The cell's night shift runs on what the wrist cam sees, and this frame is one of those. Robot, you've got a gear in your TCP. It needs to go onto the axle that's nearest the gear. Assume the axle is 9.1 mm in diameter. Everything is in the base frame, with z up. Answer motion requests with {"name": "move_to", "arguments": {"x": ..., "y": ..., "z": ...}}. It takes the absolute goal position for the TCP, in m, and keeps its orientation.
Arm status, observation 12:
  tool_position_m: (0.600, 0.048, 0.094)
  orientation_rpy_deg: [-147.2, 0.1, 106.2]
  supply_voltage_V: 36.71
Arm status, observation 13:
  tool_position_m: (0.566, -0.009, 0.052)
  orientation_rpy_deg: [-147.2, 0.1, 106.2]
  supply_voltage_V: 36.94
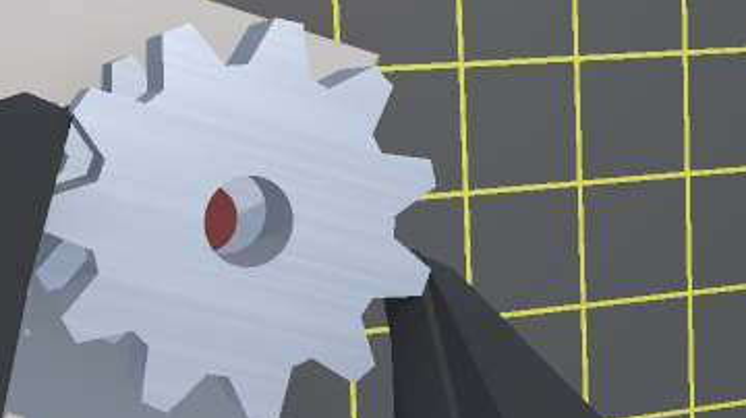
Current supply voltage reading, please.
36.94 V

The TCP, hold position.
{"name": "move_to", "arguments": {"x": 0.566, "y": -0.009, "z": 0.052}}
